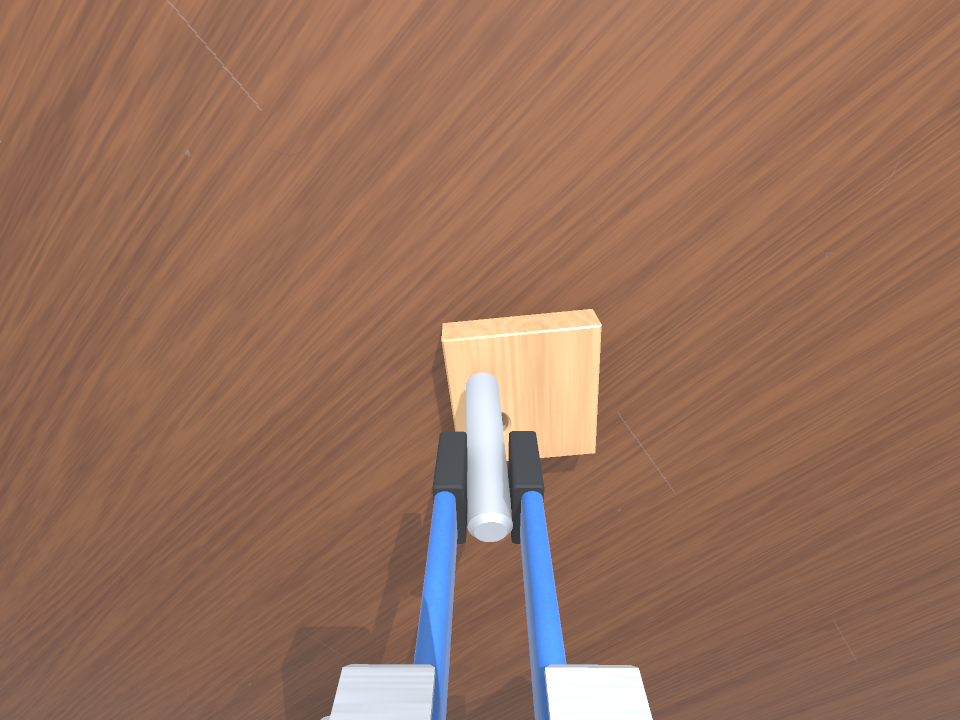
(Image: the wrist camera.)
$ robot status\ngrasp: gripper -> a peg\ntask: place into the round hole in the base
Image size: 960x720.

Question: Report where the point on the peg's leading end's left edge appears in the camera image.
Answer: (470, 383)
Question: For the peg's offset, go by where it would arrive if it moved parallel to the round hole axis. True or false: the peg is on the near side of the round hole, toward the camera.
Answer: True
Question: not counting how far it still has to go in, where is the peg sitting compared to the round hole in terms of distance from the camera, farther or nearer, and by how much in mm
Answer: nearer, 22.9 mm
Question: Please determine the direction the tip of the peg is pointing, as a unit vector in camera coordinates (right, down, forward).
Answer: [-0.03, -0.58, 0.81]
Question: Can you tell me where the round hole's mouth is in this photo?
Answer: (493, 424)
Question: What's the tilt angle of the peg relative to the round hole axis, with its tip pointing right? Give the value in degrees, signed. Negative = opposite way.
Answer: 0
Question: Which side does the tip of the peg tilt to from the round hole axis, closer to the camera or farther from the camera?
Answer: closer
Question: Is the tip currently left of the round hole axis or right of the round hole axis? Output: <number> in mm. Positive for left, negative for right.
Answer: +3.1
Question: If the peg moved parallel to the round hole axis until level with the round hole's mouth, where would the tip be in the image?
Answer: (481, 375)
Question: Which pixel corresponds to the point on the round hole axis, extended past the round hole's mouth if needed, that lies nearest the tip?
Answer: (494, 432)
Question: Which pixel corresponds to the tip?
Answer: (481, 382)
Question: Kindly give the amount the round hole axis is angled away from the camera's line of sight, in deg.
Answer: 39°
